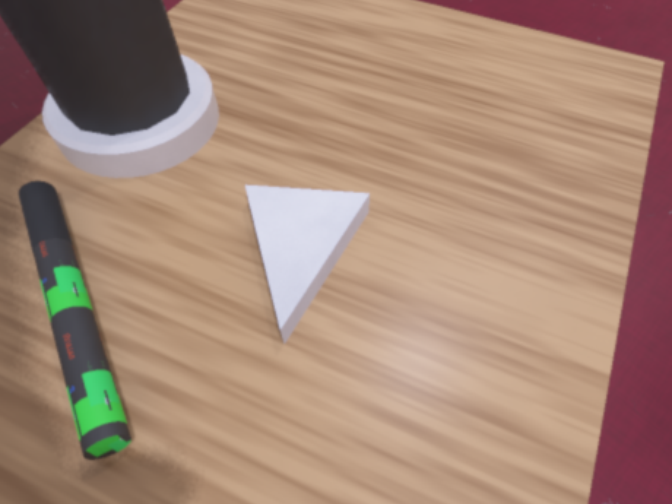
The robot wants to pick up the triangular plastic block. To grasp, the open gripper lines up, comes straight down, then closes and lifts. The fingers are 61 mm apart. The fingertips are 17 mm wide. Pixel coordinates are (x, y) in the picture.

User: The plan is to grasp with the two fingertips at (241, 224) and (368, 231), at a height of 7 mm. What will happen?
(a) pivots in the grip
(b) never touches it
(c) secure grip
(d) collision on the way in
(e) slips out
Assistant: c
